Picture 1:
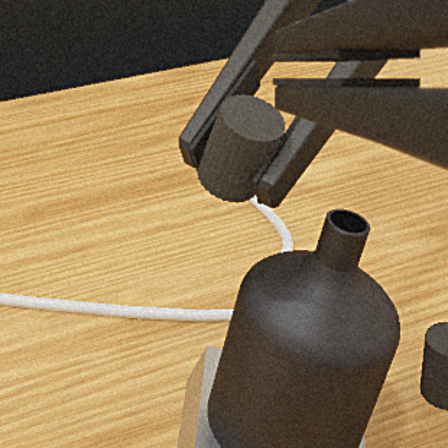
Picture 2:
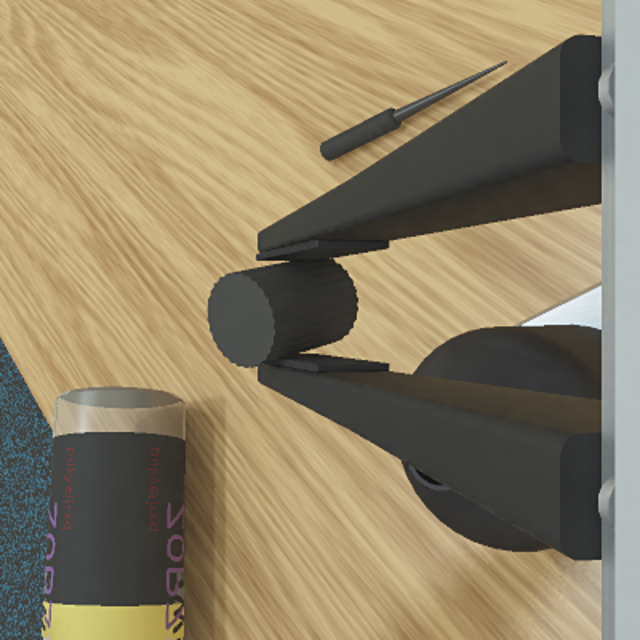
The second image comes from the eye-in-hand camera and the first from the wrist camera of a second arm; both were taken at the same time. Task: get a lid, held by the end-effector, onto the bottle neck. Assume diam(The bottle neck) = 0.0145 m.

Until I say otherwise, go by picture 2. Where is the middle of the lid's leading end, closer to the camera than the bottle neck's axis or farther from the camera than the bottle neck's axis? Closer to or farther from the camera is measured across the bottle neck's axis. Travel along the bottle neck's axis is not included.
farther
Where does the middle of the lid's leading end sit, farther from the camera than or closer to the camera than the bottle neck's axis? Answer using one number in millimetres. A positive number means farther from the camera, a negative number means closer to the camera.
17.4
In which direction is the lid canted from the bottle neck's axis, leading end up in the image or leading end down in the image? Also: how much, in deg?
up, 9°
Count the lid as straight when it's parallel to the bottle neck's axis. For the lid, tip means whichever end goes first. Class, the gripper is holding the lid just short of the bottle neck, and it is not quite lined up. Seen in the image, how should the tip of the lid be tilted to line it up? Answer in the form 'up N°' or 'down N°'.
down 9°
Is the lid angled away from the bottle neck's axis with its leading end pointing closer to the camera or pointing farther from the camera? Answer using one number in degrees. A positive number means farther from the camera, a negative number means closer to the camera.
-10
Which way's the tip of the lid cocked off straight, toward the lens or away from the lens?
Toward
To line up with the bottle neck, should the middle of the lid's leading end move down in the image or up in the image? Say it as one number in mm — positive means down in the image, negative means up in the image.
37.0
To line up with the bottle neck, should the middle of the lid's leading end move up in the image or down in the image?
down
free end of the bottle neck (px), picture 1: [348, 221]
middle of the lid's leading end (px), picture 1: [228, 178]
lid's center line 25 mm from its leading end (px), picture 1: [252, 119]
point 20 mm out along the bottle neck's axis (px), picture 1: [366, 168]
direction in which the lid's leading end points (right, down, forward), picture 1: [-0.26, 0.75, 0.61]
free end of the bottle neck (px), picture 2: [437, 457]
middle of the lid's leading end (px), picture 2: [322, 299]
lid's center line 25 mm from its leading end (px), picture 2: [242, 319]
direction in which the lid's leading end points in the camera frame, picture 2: [0.76, -0.18, 0.62]
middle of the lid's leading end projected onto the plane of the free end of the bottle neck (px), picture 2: [342, 300]
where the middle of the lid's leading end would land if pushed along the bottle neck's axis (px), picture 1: [222, 201]
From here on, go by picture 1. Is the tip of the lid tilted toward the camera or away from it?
away
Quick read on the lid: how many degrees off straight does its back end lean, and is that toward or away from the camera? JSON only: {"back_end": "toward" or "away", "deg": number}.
{"back_end": "toward", "deg": 11}
